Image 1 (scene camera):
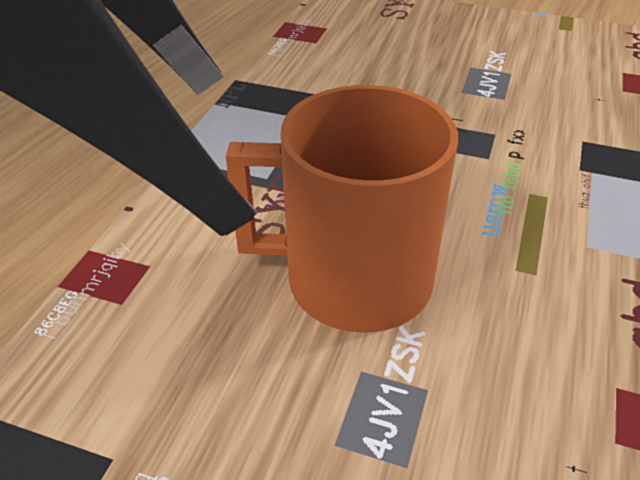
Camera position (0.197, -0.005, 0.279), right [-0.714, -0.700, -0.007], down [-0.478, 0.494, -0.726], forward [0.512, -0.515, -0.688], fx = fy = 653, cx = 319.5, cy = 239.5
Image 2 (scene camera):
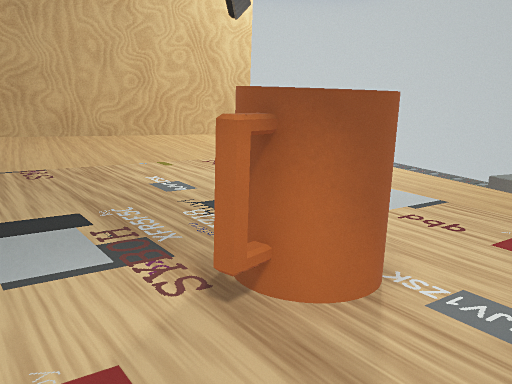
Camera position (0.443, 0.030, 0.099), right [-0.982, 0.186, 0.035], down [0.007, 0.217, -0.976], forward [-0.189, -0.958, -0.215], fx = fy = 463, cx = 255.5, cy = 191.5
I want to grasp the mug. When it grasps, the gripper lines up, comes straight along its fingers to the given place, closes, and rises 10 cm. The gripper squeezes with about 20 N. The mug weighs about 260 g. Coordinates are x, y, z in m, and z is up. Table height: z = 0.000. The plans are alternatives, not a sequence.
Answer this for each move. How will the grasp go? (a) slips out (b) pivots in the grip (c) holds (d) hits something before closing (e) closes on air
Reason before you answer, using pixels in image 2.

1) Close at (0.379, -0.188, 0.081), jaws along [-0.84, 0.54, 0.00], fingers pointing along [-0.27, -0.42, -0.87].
Open fingertips: (213, 124) and (397, 136)
Their height above the table: 0.081 m
Way in: clear.
The fingers overlap it by 0.026 m from their tips.
Width at the pads: 0.074 m
Once gripped, the pads press on it about 10° from head-on.
Weight: about 260 g
Center of mass: (304, 197)
The pads can hold that.
Answer: c

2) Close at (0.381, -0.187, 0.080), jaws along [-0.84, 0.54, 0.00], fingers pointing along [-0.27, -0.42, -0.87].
Open fingertips: (209, 126) and (394, 139)
Their height above the table: 0.080 m
Way in: clear.
The fingers overlap it by 0.026 m from their tips.
Width at the pads: 0.071 m
Once gripped, the pads press on it about 30° from head-on.
Weight: about 260 g
Center of mass: (304, 197)
The pads can hold that.
Answer: c

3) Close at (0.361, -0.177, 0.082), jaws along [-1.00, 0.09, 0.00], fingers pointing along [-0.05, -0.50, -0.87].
Open fingertips: (244, 127) and (437, 133)
Their height above the table: 0.082 m
Way in: a finger hits the mug at (246, 114).
Answer: d

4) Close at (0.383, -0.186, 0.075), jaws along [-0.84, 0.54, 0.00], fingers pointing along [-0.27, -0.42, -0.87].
Open fingertips: (206, 136) and (391, 150)
Their height above the table: 0.075 m
Way in: clear.
The fingers overlap it by 0.029 m from their tips.
Width at the pads: 0.069 m
Once gripped, the pads press on it head-on.
Weight: about 260 g
Center of mass: (304, 197)
The pads can hold that.
Answer: c

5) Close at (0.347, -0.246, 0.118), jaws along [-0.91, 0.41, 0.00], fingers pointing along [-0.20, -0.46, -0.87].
Open fingertips: (253, 59) and (409, 63)
Their height above the table: 0.118 m
Way in: clear.
Between the pads: nothing. They close 0.026 m to the side of it.
Answer: e
